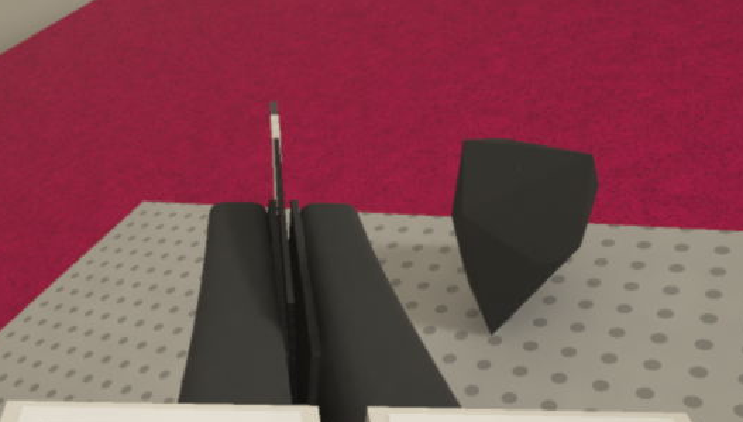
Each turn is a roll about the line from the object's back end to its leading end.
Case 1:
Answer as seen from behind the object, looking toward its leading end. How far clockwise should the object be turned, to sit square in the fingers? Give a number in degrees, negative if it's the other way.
4.4
